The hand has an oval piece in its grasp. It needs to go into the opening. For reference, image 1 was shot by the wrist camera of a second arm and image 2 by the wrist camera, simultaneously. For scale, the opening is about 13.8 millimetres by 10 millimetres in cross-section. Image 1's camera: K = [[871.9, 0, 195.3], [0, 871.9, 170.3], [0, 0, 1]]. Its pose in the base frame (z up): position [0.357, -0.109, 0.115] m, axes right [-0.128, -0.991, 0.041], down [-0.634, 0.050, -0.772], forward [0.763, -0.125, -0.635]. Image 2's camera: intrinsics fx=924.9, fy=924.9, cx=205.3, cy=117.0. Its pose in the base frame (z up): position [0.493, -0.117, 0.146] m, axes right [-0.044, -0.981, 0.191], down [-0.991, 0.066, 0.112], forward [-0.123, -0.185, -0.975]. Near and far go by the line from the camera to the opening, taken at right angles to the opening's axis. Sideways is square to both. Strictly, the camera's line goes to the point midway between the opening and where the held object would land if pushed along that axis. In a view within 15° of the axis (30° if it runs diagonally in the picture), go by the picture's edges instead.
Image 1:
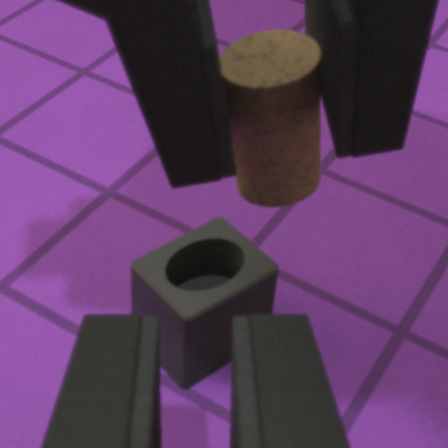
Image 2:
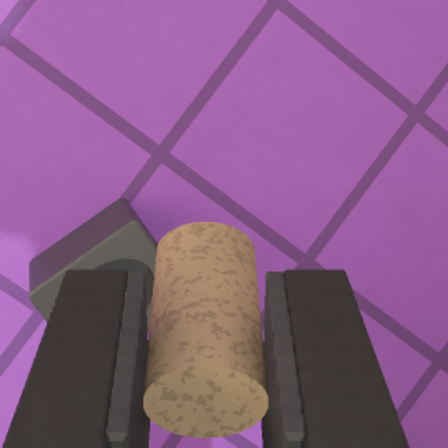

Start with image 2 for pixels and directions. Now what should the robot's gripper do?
Swing the oval piece's tail end 17 degrees right and 11 degrees towards the camera, pivoting on its leading end. Turn it 32 degrees counterclockwise, as seen from its tail end. Move the oval piece 14 mm left and 3 mm away from the camera. Then slide it straight in.
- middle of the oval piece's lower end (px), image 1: (278, 181)
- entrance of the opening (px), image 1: (205, 263)
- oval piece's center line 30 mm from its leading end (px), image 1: (269, 58)
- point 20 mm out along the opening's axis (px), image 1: (212, 164)
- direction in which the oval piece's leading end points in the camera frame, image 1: [0.12, 0.54, 0.83]
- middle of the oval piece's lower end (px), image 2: (205, 252)
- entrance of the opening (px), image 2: (111, 297)
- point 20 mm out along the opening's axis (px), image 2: (126, 346)
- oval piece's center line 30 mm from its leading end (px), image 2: (205, 402)
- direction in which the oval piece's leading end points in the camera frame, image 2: [0.00, -0.39, 0.92]
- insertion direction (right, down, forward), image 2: [-0.19, -0.11, 0.98]
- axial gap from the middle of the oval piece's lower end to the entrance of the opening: 9 mm
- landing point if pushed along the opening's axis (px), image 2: (193, 235)
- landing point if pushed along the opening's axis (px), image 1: (272, 224)
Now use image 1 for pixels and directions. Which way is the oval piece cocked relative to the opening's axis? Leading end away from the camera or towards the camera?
away
